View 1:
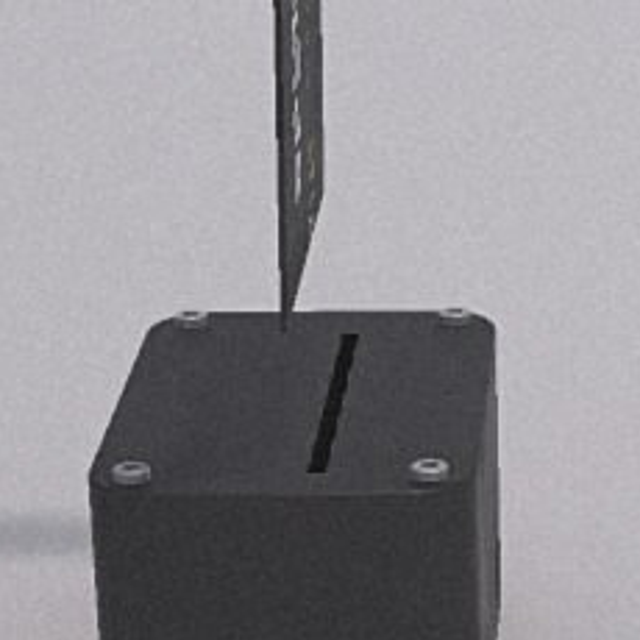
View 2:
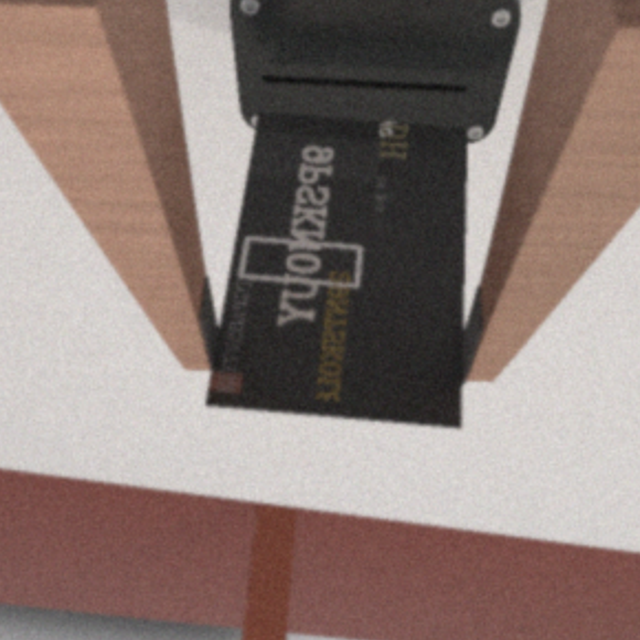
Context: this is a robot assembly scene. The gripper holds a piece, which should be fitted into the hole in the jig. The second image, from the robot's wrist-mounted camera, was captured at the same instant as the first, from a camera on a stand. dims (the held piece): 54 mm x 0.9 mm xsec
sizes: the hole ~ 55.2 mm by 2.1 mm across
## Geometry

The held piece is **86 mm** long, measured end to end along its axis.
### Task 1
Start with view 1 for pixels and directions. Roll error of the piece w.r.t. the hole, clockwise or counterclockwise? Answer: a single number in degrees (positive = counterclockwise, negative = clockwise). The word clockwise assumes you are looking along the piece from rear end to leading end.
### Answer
0

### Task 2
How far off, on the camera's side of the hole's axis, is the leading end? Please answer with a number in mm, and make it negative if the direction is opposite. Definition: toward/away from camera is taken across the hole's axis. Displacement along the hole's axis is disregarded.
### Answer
0

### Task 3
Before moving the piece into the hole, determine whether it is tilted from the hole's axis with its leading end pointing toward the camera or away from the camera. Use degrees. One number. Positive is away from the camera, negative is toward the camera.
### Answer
2
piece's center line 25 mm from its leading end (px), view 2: [355, 194]
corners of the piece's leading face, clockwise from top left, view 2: [263, 111], [463, 127], [462, 129], [264, 114]
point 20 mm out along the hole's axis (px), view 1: [328, 239]

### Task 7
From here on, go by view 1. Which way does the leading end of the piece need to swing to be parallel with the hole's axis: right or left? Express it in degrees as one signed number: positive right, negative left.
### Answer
1

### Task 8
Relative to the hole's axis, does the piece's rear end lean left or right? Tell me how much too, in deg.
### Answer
1 deg right
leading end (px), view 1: [303, 258]
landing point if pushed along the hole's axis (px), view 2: [365, 74]
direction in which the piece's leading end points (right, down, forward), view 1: [0.00, 0.89, 0.45]
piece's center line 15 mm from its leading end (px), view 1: [301, 136]
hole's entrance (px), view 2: [364, 84]
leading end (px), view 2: [363, 120]
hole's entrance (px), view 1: [334, 398]
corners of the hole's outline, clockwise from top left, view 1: [342, 333], [358, 333], [325, 471], [307, 471]
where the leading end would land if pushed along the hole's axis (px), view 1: [309, 398]
